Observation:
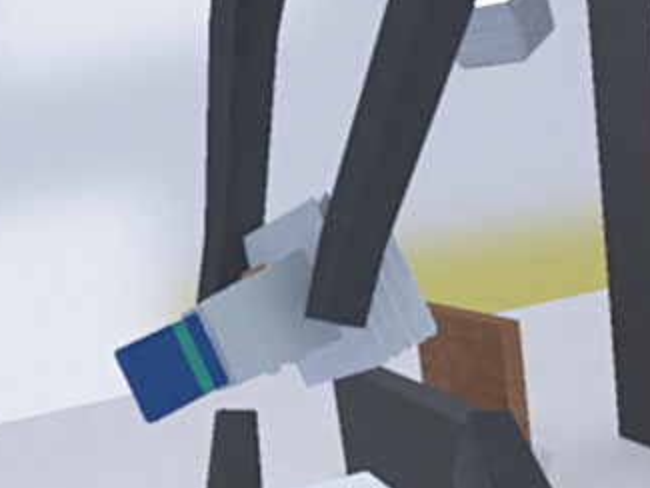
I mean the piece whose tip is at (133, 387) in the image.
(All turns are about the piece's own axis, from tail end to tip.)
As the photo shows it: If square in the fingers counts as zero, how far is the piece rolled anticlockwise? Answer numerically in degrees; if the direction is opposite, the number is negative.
21
